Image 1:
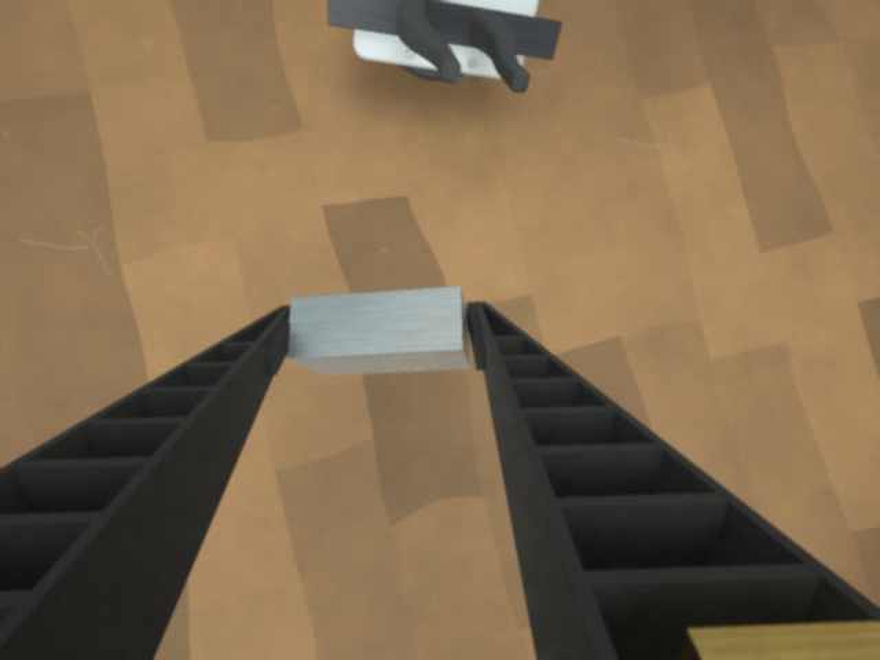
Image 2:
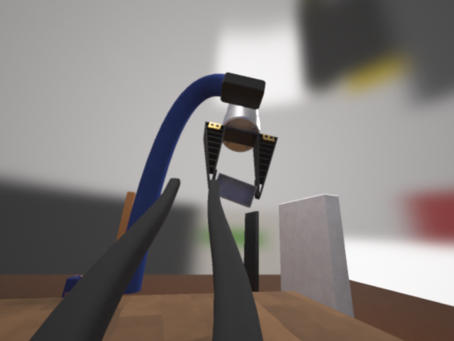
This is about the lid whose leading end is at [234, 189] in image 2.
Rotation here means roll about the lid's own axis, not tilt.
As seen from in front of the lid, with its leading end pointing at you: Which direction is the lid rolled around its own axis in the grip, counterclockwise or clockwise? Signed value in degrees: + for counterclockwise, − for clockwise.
-9
